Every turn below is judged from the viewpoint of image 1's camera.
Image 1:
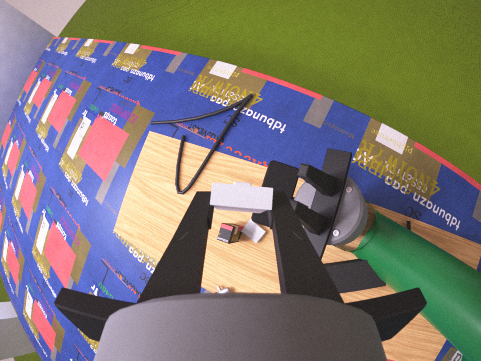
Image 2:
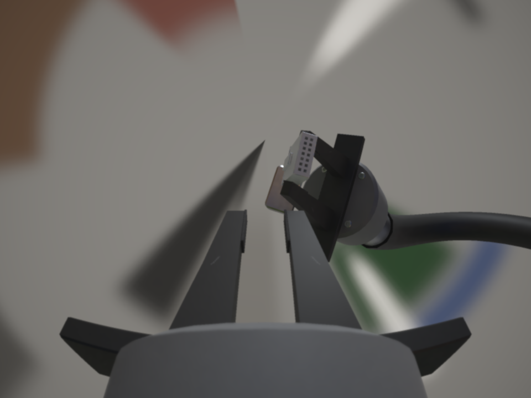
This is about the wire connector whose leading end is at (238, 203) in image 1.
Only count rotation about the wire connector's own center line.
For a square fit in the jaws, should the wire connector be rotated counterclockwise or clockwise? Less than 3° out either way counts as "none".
counterclockwise
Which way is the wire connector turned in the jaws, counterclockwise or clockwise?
clockwise
